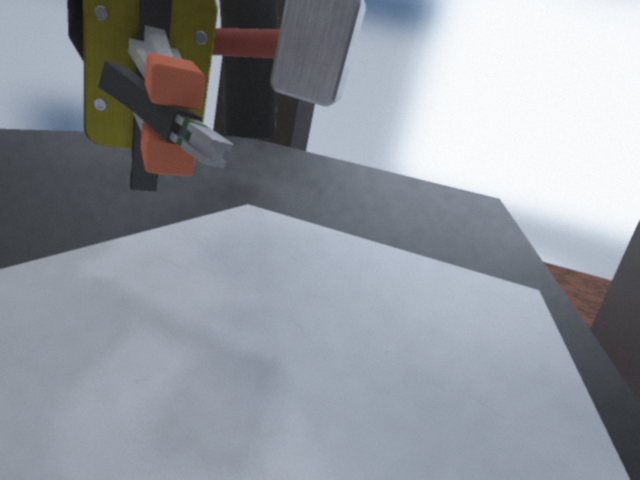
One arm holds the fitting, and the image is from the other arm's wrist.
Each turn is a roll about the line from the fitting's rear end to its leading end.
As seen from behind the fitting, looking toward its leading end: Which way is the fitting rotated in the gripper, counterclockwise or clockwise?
counterclockwise
